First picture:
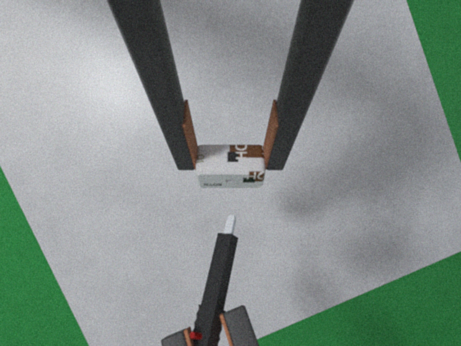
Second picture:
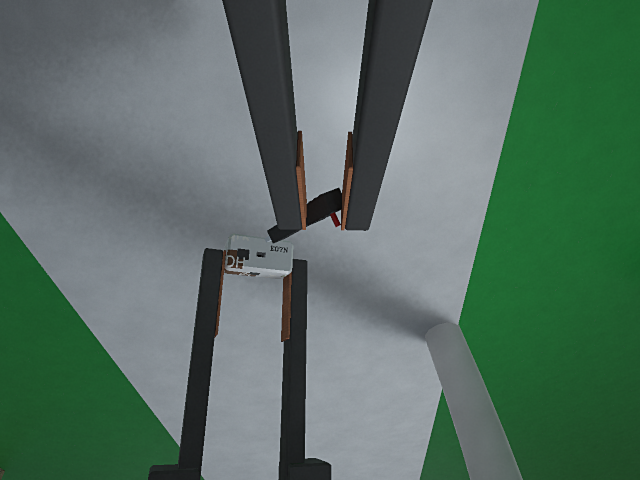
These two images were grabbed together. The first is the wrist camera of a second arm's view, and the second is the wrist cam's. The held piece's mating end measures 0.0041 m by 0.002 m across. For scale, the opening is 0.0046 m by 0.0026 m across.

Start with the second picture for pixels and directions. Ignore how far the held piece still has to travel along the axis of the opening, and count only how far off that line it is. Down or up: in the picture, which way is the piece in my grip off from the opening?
up

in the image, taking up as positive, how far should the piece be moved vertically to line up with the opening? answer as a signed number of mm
-3 mm

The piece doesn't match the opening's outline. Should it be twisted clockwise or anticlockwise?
clockwise

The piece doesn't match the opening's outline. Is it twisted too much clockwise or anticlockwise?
anticlockwise

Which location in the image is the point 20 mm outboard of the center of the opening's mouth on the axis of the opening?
x=270, y=244

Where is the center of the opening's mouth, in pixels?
x=261, y=254

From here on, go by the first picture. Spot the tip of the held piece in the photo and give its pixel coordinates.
x=232, y=215

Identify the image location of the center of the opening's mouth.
x=230, y=181

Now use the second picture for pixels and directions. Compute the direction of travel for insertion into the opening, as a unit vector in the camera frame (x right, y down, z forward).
[-0.35, 0.27, 0.90]

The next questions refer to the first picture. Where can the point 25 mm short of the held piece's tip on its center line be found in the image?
x=220, y=269

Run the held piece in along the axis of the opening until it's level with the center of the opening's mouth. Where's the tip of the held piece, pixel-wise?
x=232, y=183

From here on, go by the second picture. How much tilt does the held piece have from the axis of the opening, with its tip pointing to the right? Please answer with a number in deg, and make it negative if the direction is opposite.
-12.1

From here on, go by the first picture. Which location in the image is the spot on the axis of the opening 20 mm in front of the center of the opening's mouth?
x=230, y=220

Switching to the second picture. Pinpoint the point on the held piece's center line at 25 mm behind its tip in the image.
x=293, y=224

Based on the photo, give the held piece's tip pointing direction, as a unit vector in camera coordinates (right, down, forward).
[-0.53, 0.25, 0.81]

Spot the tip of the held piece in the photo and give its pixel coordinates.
x=267, y=239

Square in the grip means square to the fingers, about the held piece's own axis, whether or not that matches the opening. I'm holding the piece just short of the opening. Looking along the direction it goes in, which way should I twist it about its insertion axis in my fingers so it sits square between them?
Clockwise

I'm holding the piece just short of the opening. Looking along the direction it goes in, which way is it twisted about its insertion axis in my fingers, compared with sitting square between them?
Counterclockwise

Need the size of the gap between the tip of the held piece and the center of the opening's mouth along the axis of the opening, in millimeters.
17

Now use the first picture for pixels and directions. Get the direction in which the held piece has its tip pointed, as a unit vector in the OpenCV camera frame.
[0.21, -0.87, 0.45]

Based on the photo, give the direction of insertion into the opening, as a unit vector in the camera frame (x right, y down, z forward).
[0.00, -0.88, 0.47]

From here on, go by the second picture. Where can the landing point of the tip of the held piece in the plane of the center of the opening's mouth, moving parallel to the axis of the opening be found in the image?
x=259, y=248
